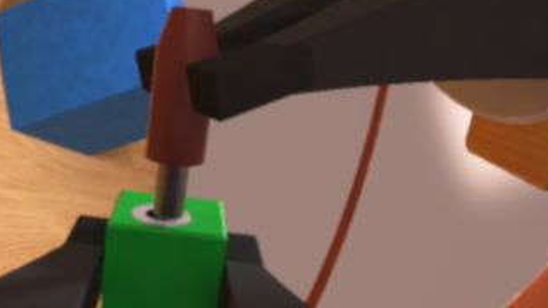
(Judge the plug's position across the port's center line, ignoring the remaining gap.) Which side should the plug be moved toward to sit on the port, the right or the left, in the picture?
left
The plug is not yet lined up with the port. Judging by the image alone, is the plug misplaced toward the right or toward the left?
Toward the right
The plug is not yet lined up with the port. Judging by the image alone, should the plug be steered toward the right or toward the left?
Toward the left
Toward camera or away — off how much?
3 mm toward the camera.
